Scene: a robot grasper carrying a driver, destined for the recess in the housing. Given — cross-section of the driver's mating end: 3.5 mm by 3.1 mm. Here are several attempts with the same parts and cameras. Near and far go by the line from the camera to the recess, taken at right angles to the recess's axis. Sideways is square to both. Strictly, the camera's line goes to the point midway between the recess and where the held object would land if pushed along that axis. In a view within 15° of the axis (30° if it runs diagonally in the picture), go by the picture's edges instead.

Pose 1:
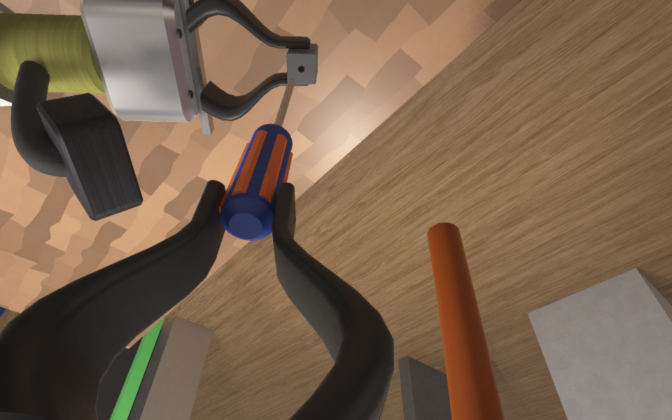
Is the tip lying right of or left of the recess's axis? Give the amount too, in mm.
3.0 mm left
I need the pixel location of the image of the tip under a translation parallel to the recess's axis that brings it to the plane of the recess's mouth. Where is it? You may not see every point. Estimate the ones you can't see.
[296, 65]
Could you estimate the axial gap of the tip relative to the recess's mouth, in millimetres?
28.4

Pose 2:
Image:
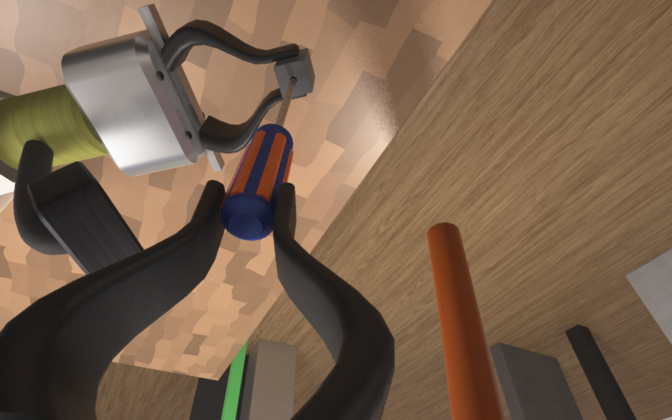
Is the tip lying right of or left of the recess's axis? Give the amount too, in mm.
0.1 mm right
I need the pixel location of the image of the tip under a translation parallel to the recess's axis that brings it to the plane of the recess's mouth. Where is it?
[293, 80]
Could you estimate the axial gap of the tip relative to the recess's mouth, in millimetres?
2.2

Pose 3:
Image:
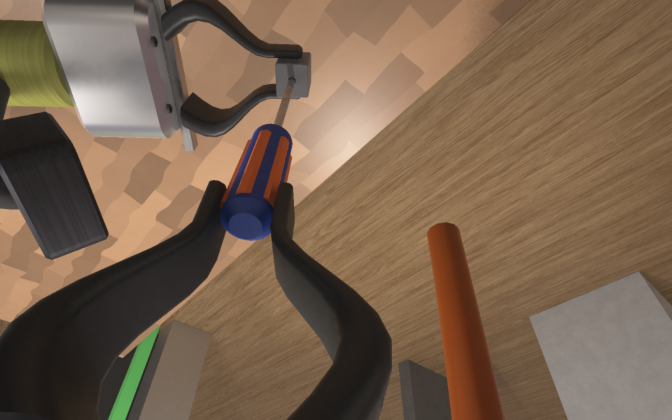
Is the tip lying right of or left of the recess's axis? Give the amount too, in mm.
0.0 mm
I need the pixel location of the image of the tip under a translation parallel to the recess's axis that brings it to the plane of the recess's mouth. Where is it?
[291, 81]
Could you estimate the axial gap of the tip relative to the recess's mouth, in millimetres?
0.7

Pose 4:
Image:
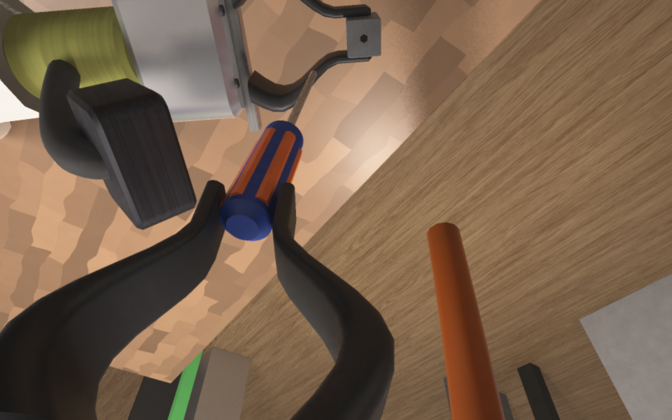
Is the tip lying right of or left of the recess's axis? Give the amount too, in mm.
24.9 mm left
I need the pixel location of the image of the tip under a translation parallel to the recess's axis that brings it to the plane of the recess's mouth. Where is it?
[314, 72]
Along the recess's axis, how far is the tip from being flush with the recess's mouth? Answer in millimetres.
Can't tell exactly when looking along the axis: roughly 0 to 20 mm. A side view would help.

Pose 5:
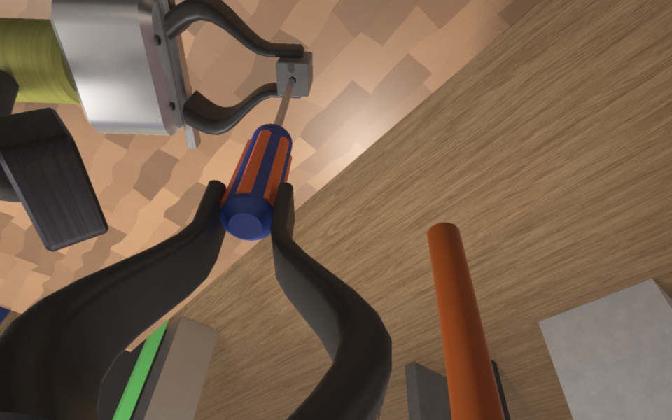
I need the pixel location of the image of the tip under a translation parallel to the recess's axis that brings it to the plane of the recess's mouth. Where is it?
[292, 79]
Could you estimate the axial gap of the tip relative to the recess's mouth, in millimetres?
2.9

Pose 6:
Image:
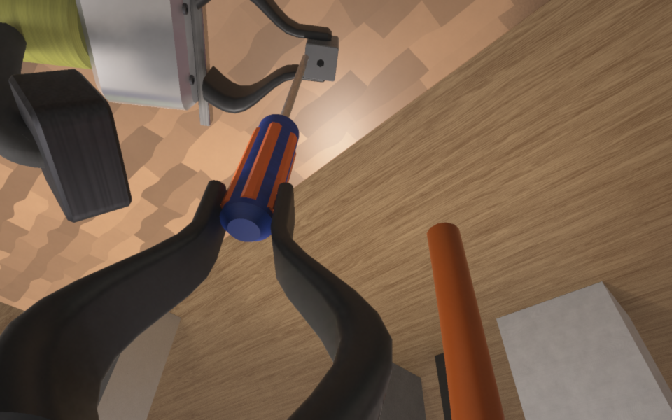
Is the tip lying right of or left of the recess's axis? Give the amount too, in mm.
7.8 mm left
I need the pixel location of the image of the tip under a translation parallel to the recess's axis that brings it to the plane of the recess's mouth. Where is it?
[306, 53]
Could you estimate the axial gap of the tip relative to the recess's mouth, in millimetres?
6.4
